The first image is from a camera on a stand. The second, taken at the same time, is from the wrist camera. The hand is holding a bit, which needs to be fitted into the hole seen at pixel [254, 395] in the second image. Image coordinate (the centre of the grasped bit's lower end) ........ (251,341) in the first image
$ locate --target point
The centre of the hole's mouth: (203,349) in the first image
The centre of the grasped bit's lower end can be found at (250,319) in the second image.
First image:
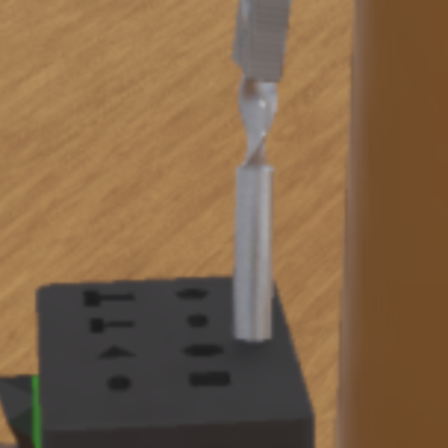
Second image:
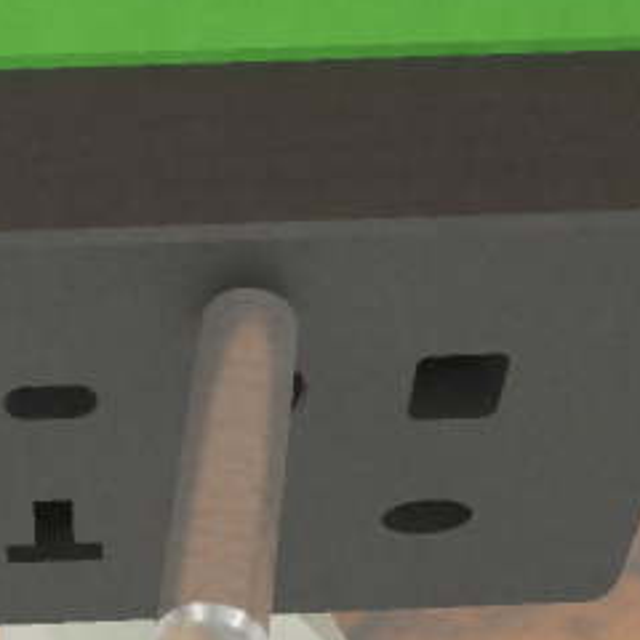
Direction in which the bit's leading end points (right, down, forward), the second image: [0.14, -0.76, 0.64]
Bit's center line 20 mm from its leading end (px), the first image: (253,241)
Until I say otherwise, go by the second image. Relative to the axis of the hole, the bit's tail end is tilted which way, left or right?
Left
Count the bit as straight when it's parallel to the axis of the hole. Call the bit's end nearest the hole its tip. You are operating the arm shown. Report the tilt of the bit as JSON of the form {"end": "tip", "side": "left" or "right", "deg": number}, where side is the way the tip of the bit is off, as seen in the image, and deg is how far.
{"end": "tip", "side": "right", "deg": 10}
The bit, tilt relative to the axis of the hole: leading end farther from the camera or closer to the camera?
Farther
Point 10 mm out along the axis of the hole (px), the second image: (267,482)
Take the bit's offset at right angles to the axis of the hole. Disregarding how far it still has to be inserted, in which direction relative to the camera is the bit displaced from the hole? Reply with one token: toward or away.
toward
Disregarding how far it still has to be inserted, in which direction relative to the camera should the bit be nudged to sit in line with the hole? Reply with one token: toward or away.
away
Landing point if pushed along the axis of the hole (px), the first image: (251,344)
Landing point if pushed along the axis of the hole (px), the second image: (249,313)
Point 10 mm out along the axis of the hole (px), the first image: (201,300)
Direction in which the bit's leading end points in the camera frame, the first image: [-0.03, 1.00, -0.07]
